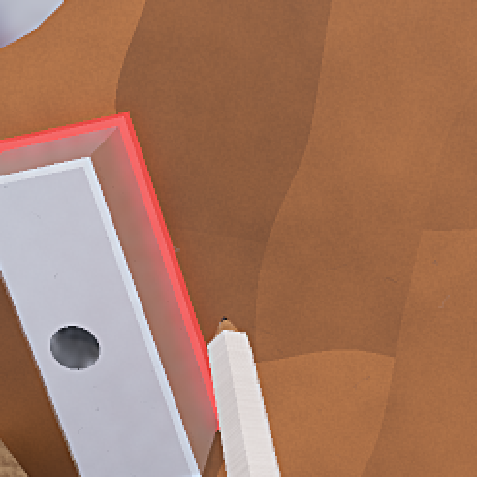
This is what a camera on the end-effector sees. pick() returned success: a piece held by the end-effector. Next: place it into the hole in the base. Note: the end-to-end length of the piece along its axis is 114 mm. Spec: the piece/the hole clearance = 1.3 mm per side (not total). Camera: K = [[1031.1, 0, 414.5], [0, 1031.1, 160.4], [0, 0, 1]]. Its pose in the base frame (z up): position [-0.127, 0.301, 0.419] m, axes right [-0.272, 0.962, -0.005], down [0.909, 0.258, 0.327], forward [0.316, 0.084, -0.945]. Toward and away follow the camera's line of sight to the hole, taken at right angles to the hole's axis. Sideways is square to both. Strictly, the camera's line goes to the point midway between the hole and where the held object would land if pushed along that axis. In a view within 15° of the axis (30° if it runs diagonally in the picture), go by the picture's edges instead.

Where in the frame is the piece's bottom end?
[224, 318]
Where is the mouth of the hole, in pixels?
[74, 348]
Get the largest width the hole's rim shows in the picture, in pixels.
51
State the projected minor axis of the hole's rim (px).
43
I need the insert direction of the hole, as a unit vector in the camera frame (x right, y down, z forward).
[0.01, -0.33, 0.95]
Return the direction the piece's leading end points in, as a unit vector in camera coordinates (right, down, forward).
[-0.26, -0.33, 0.91]
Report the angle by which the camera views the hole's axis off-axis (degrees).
34
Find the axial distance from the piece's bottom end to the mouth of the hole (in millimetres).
21
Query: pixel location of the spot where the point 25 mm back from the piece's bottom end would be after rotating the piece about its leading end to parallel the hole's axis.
[200, 380]
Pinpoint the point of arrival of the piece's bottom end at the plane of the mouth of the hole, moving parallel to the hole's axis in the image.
[240, 277]
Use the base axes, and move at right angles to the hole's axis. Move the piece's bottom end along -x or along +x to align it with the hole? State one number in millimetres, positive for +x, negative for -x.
29
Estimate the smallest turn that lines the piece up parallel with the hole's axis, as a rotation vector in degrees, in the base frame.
[15, 3, 0]
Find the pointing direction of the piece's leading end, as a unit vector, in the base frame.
[0.06, -0.26, -0.96]
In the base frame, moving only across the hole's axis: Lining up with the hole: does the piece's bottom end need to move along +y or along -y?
-y
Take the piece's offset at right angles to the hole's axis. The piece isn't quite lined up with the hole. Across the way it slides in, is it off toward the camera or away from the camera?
toward
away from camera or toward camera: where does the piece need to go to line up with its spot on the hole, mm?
away from camera, 36 mm
